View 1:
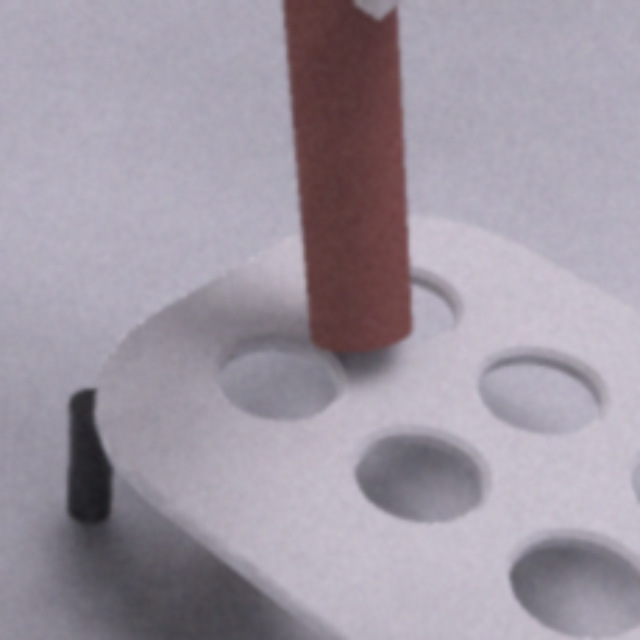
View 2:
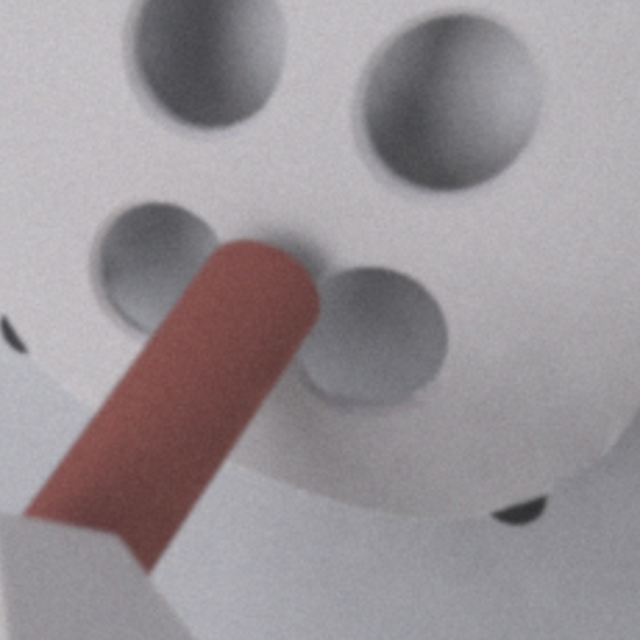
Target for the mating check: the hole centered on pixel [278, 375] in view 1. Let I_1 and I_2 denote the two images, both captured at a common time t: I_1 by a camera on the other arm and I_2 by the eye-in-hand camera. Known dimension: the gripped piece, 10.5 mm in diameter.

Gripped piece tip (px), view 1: (361, 333)
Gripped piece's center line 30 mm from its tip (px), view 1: (341, 25)
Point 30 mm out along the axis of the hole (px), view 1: (321, 105)
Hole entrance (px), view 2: (367, 342)
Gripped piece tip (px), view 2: (261, 291)
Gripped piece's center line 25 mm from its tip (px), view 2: (110, 509)
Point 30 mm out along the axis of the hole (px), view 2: (253, 527)
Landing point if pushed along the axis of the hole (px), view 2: (269, 281)
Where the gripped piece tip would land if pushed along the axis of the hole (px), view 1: (358, 350)
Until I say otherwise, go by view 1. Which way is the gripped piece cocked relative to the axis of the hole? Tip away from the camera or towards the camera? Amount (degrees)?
Towards, 17°
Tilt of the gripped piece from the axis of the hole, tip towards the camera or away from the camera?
Towards
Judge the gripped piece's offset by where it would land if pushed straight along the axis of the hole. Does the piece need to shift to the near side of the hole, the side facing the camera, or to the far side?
near
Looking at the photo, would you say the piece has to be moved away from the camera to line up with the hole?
No
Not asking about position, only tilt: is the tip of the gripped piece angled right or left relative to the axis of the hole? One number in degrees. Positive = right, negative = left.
+14
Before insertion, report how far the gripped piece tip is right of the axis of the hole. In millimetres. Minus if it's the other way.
+7.6
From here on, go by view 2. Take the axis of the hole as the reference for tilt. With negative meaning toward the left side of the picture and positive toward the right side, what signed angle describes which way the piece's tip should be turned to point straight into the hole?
-7°
